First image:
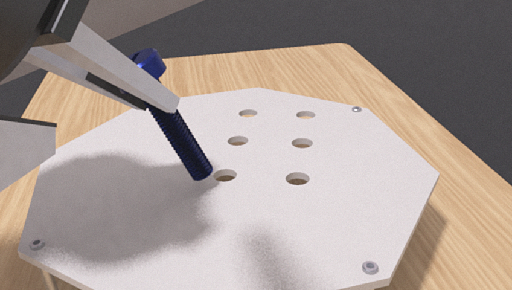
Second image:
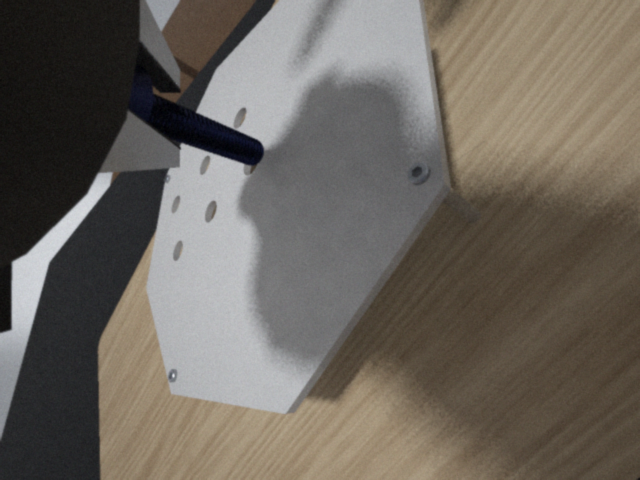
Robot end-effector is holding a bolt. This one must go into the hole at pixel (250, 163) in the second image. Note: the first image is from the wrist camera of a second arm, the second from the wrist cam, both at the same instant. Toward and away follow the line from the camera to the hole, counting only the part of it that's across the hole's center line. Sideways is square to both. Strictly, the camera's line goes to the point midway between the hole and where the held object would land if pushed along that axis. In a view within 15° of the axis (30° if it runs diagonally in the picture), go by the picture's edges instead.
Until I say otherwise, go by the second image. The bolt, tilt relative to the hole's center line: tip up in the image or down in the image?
up
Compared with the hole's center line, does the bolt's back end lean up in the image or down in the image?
down
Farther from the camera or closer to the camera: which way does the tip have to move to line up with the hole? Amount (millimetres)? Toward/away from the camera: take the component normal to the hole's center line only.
farther, 13 mm
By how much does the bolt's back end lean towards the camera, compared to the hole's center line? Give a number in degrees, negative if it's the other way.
22
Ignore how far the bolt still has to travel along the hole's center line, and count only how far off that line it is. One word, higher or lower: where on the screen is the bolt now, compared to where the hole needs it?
higher
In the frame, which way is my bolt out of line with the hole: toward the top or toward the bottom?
top
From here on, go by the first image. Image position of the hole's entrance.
(225, 175)
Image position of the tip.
(203, 173)
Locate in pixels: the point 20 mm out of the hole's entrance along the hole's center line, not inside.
(222, 141)
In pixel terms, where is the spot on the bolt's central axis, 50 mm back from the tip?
(151, 91)
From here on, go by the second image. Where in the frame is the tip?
(253, 152)
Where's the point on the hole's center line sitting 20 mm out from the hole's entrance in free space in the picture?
(213, 145)
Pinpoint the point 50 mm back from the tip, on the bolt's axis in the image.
(148, 112)
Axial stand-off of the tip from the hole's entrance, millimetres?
7 mm
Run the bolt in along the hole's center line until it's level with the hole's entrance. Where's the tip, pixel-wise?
(267, 159)
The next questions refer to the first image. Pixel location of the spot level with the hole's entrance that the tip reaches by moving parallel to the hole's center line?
(204, 185)
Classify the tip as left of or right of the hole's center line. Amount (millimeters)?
left, 11 mm
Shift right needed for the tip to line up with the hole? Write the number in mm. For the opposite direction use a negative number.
11
